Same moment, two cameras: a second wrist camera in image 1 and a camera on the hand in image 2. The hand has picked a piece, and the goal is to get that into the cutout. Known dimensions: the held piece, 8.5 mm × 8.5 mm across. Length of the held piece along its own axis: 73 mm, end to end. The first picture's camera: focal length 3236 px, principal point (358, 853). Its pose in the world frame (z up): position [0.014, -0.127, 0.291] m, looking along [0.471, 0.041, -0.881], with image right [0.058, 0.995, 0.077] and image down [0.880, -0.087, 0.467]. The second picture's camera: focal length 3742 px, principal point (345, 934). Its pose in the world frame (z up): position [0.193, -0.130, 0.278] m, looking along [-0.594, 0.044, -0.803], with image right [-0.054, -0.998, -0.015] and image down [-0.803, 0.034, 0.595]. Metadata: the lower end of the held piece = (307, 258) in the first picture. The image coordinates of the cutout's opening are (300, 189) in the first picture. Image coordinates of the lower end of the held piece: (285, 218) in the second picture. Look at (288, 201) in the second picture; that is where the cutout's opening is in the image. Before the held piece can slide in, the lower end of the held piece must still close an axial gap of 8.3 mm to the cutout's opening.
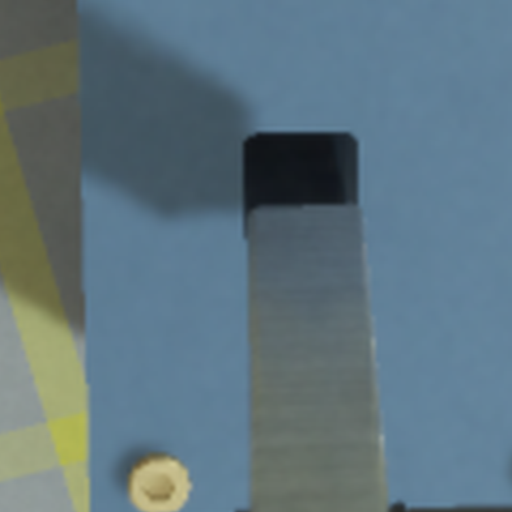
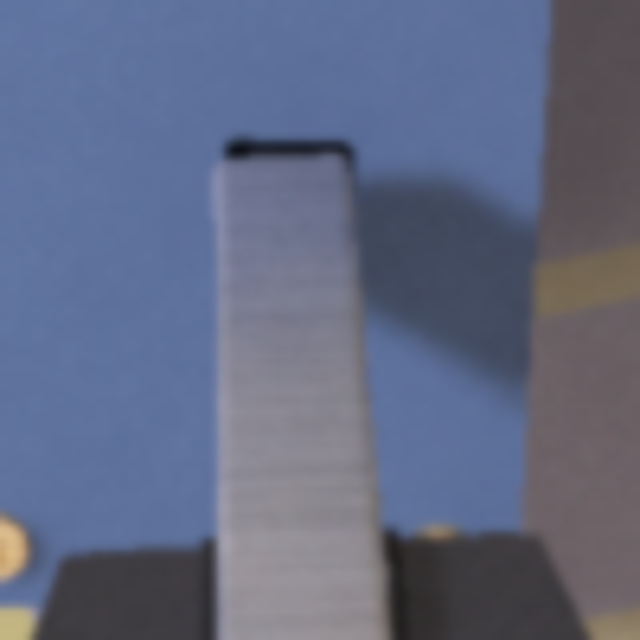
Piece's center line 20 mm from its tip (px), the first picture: (312, 368)
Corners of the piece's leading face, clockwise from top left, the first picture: (247, 206), (362, 201), (366, 309), (253, 314)
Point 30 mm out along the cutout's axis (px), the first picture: (327, 316)
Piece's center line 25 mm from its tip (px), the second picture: (292, 377)
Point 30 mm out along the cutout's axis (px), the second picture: (275, 421)
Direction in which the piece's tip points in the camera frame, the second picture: [-0.03, -0.53, 0.85]
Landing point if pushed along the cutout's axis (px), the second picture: (288, 162)
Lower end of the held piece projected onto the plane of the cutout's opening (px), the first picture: (300, 225)
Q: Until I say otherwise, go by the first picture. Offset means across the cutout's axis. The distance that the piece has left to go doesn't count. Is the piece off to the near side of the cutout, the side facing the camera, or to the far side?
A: far
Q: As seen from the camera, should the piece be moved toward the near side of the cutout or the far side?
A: near
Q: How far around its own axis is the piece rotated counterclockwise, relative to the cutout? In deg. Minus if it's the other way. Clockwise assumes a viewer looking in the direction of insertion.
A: +3
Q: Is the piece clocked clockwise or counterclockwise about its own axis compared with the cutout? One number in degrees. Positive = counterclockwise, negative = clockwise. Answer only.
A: +3
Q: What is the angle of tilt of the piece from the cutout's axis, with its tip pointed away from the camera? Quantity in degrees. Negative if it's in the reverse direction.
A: -4
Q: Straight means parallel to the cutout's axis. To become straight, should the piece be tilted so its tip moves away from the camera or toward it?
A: It should be tilted so its tip moves away from the camera.
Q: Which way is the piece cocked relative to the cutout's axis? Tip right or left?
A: Right
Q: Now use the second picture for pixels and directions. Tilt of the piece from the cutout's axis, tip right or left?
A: Left
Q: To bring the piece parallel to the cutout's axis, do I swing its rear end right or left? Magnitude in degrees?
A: 2° left
